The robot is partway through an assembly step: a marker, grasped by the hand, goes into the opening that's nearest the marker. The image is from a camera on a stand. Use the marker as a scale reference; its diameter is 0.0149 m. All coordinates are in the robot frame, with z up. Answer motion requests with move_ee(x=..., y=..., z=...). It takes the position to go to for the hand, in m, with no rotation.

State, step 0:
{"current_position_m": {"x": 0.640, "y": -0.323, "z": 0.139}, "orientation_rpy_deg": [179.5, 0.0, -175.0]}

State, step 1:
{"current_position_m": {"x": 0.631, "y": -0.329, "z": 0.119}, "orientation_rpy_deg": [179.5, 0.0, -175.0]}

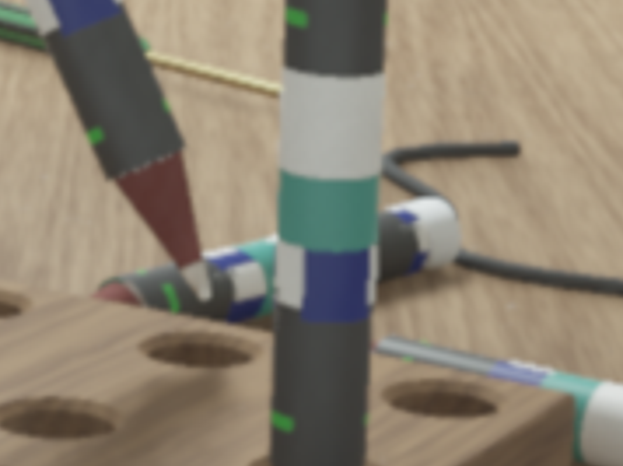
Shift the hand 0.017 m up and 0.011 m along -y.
move_ee(x=0.631, y=-0.340, z=0.136)
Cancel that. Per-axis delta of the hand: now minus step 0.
{"x": -0.009, "y": -0.006, "z": -0.020}
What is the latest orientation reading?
[179.5, 0.0, -175.0]
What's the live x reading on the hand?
0.631
